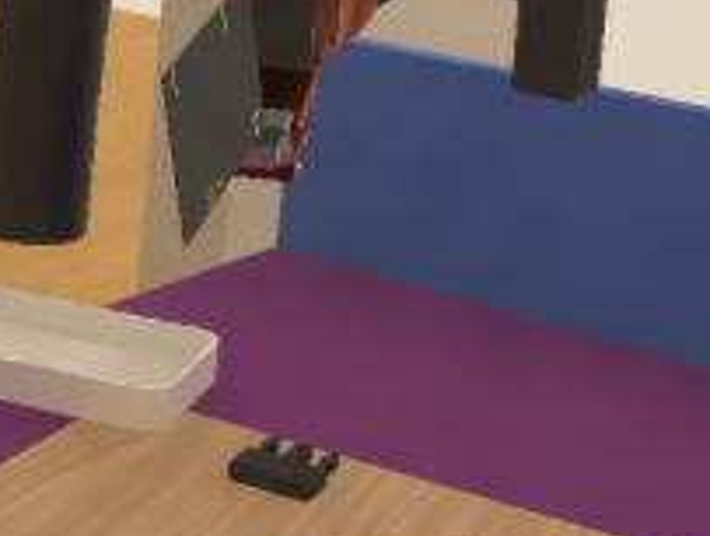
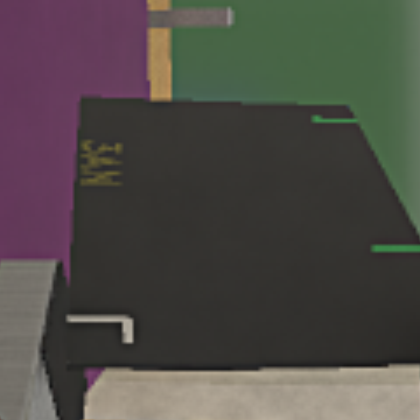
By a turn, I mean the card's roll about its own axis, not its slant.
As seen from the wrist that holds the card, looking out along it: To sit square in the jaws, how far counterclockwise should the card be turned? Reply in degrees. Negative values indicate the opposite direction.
8.0
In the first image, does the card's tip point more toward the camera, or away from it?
Toward
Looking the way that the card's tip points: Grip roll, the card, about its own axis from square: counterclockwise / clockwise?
Clockwise
